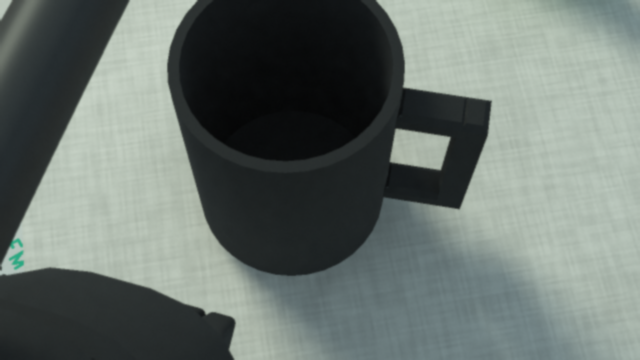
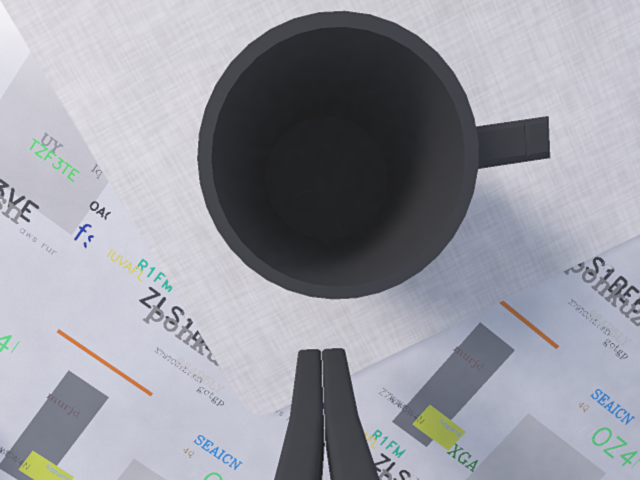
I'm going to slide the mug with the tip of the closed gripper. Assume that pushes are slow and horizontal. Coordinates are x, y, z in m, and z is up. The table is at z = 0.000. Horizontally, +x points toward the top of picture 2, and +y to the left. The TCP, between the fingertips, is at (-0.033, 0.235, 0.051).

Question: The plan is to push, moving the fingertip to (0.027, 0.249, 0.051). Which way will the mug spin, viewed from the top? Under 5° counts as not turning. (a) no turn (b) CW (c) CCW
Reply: b
